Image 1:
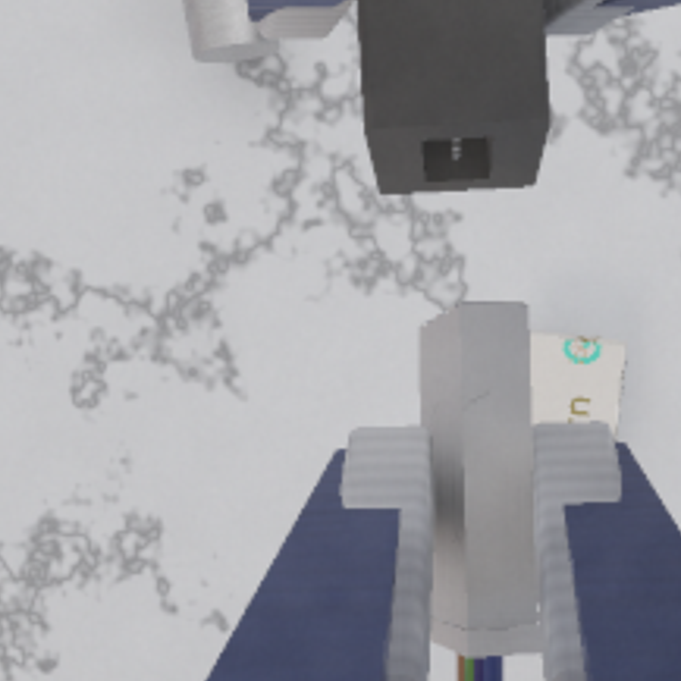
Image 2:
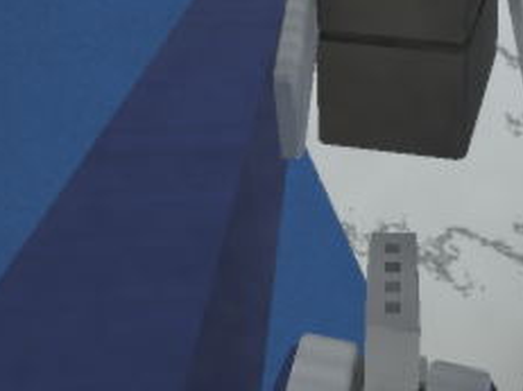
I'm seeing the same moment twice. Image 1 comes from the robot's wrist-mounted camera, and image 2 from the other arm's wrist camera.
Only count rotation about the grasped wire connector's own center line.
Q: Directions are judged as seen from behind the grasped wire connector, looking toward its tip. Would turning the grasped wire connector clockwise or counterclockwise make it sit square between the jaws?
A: Counterclockwise

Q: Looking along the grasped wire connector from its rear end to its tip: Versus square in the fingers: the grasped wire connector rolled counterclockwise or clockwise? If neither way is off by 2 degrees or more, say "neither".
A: Clockwise

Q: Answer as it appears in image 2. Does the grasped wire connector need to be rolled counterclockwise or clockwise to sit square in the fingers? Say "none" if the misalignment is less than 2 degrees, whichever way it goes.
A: Clockwise

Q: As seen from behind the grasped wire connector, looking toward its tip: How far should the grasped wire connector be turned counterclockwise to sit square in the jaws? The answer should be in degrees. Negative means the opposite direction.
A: 15
